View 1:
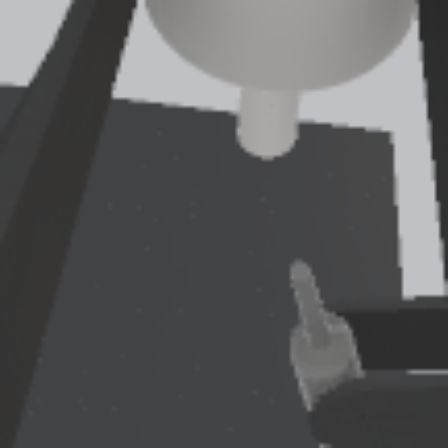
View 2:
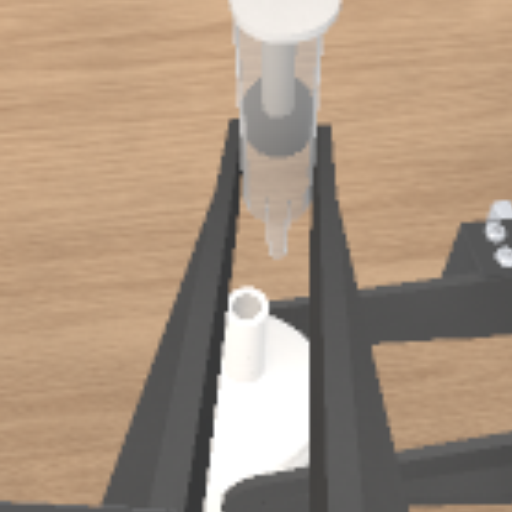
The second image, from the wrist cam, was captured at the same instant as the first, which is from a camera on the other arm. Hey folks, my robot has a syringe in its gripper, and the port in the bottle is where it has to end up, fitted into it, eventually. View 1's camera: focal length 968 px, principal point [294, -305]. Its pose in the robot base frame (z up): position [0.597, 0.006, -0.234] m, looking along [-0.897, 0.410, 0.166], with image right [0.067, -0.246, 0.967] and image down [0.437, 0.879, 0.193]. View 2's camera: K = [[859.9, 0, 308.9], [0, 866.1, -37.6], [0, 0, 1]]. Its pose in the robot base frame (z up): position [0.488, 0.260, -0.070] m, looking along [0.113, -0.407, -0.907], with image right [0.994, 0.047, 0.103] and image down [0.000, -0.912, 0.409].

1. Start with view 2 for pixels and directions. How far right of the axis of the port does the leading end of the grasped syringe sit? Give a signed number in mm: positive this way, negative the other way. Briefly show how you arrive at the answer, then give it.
Tip at [277, 250], port at [246, 306]
Gap along the axis ≈ 26.0 mm
Pushed straight in, it lands at [271, 336]
Its miss has a component of 26.6 px right
Scale that way ≈ 4.99 px/mm
Offset = 26.6 / 4.99 = 5.3 mm
=> 5.3
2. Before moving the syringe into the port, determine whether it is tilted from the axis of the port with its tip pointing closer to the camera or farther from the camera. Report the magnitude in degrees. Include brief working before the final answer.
Tip at [277, 250]
50 mm back along its center line: [278, 97]
If it were straight, that would be at [291, 33]
The difference has a component of 56.9 px closer to the camera
At about 4.62 px/mm, that's 56.9 / 4.62 = 12.3 mm
Its tail end leans asin(12.3 / 50) = 14° that way, so its tip points farther from the camera
=> 14 deg farther
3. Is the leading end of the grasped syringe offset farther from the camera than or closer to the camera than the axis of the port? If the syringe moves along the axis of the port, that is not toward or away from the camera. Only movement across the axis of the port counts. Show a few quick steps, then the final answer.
View 2: tip at [277, 250], port at [246, 306]
View 1: tip at [300, 271], port at [266, 132]
Let g be the gap along the axis, d the offset away from view 2's camera, and s the offset to the right in view 2
s ≈ 5.3 mm
In view 2 it looks 9.4 mm out along the axis: 0.56 g + 0.83 d - 0.02 s = 9.4
In view 1 it looks 7.2 mm across the axis (right is positive): -0.98 d + 0.21 s = 7.2
Solving: g = 26.2 mm, d = -6.2 mm
=> Closer
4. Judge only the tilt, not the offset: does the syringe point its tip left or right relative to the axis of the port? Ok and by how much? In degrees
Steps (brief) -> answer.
Tip at [277, 250]
50 mm back along its center line: [278, 97]
If it were straight, that would be at [291, 33]
The difference has a component of 11.3 px left
At about 6.99 px/mm, that's 11.3 / 6.99 = 1.6 mm
Its tail end leans asin(1.6 / 50) = 2° that way, so its tip points right
=> 2 deg right
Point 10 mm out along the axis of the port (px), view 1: [262, 177]
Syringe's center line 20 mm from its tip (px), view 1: [319, 337]
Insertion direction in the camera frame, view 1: [0.07, -0.90, -0.43]
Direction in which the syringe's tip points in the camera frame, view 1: [-0.17, -0.86, -0.49]
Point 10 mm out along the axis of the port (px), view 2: [247, 275]
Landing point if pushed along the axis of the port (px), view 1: [313, 159]
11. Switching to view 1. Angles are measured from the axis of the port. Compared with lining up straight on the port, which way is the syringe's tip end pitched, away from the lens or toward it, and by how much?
Toward the lens, 5°
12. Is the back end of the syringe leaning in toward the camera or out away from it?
away
